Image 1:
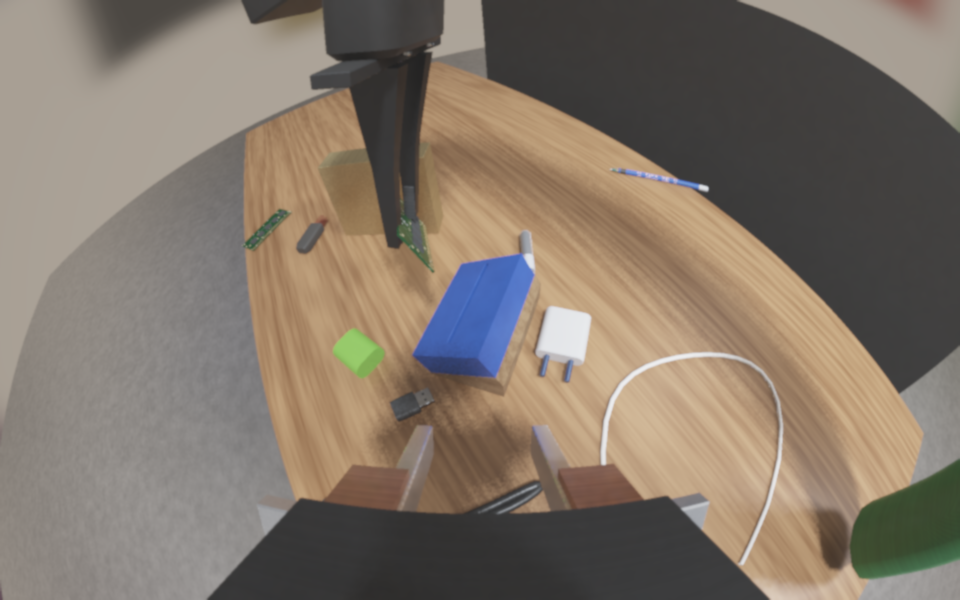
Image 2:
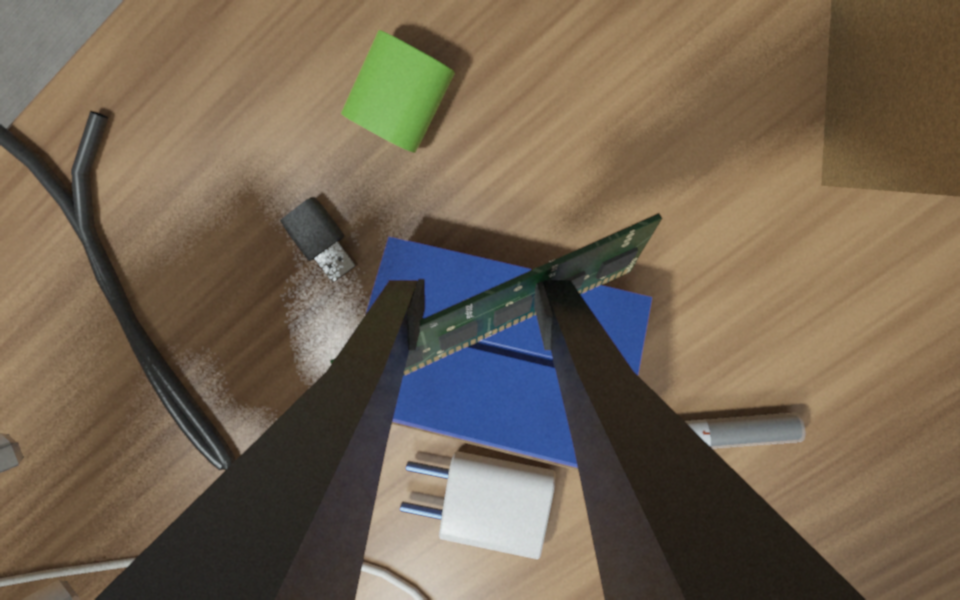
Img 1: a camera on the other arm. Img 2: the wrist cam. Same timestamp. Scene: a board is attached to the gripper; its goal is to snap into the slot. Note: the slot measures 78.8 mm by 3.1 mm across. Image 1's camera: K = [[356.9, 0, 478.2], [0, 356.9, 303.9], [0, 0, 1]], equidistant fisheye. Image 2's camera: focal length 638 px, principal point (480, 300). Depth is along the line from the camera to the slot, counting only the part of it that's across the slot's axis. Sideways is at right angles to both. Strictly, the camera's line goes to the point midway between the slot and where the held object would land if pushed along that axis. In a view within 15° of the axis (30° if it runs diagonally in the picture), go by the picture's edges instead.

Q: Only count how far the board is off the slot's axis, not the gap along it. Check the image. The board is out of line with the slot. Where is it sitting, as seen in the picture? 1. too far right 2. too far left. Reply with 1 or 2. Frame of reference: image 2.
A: 2
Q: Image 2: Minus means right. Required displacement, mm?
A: -5.1 mm
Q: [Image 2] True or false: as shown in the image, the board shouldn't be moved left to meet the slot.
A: True
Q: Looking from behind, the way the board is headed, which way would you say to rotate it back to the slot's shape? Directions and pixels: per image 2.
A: Clockwise.
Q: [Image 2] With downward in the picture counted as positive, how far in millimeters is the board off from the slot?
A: +4.8 mm
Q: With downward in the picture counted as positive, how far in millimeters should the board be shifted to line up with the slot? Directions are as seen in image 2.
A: -4.8 mm
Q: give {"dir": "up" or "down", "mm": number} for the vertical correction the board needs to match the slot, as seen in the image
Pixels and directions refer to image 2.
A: {"dir": "up", "mm": 4.8}
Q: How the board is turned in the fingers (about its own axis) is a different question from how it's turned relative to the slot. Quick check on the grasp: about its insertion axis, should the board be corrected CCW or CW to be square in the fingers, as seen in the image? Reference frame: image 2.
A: CW
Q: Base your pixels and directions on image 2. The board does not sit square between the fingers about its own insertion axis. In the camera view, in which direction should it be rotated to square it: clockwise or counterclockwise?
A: Clockwise
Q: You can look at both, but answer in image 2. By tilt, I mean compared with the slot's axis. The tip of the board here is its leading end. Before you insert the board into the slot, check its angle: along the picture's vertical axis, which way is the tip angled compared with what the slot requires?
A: Down
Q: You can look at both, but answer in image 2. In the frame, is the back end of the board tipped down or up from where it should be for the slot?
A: up
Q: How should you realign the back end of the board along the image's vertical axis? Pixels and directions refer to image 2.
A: Tilt it down
